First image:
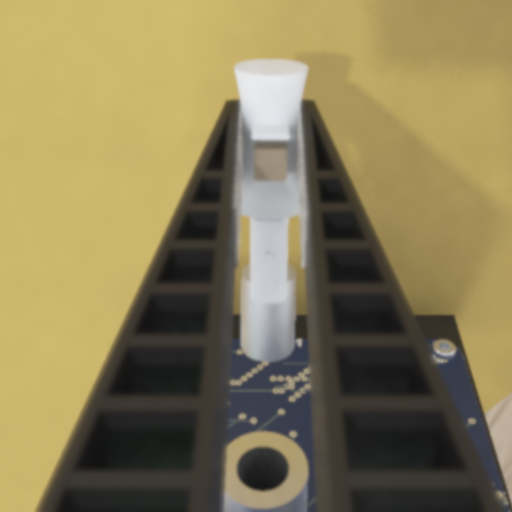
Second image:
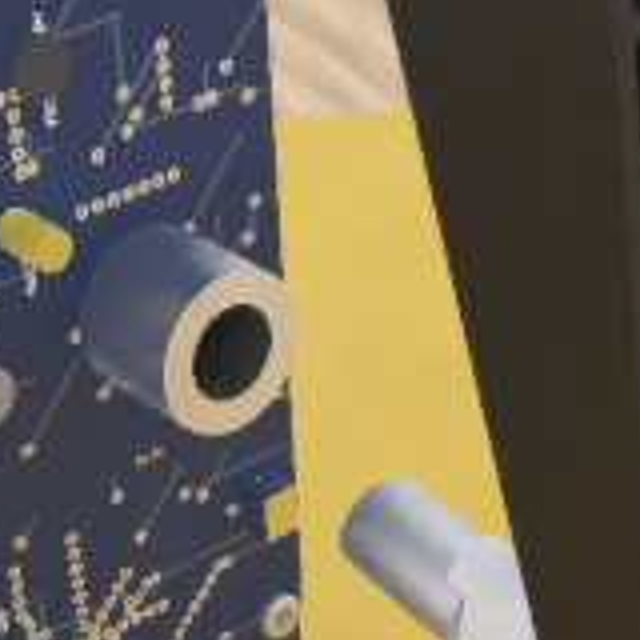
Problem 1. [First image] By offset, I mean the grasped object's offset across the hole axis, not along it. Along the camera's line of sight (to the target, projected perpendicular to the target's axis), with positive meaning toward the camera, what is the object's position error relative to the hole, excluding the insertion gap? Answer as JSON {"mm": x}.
{"mm": -10}

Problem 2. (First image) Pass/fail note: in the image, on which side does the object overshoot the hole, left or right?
Right

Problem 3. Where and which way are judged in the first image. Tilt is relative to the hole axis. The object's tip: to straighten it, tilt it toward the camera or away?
Away, by 11°.

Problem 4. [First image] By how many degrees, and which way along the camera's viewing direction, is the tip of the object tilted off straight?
11° toward the camera
